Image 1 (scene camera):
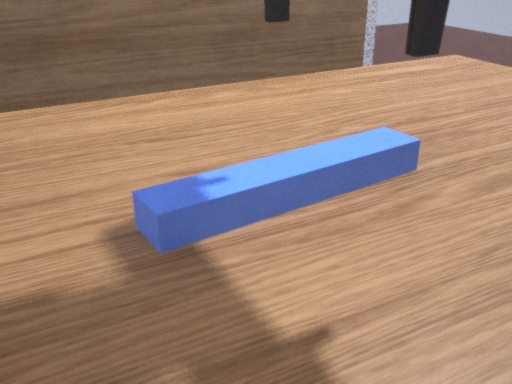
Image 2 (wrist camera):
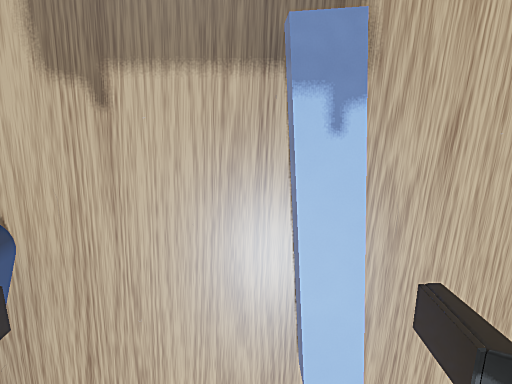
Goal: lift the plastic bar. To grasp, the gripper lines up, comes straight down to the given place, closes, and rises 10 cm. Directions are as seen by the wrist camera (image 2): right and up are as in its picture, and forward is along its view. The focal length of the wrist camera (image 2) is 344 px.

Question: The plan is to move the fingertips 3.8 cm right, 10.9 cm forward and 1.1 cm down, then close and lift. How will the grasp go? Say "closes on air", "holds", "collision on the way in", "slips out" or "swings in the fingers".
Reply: holds
